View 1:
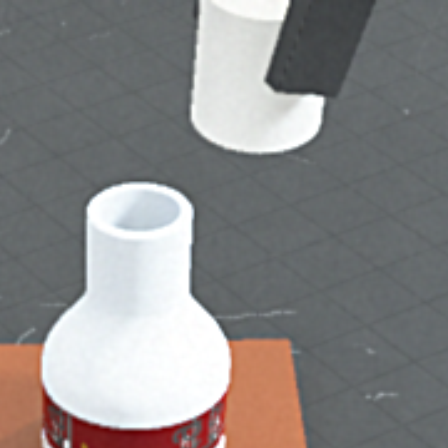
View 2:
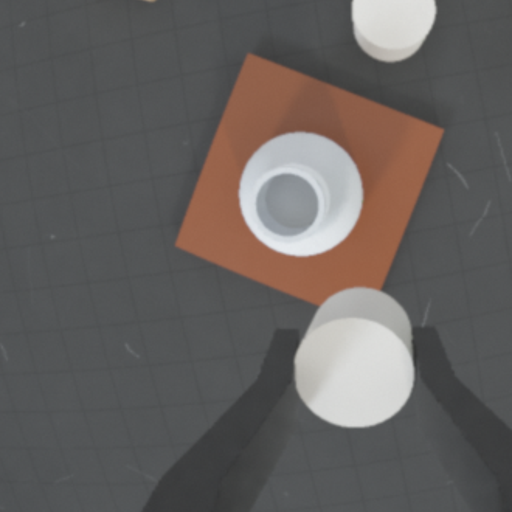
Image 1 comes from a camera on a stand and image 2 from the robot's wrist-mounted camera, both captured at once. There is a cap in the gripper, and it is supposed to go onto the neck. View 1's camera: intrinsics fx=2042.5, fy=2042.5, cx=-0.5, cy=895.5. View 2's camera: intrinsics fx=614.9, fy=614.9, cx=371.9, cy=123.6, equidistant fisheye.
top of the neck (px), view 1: [139, 209]
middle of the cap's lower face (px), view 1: [255, 118]
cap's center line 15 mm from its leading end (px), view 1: [262, 49]
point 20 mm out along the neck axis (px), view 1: [142, 113]
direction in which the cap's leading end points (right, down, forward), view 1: [0.00, 0.62, 0.78]
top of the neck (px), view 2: [287, 205]
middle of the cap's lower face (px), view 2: [361, 335]
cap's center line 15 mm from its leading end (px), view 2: [357, 354]
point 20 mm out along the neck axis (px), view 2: [276, 213]
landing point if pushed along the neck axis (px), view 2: [361, 332]
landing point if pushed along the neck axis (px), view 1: [254, 130]

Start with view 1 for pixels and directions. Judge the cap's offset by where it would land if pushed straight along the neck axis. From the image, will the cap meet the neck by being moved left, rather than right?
Yes

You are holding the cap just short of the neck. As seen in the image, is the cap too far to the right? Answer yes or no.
Yes

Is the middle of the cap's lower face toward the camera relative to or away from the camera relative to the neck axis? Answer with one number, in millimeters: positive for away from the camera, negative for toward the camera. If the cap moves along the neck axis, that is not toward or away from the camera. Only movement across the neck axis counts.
+32.4
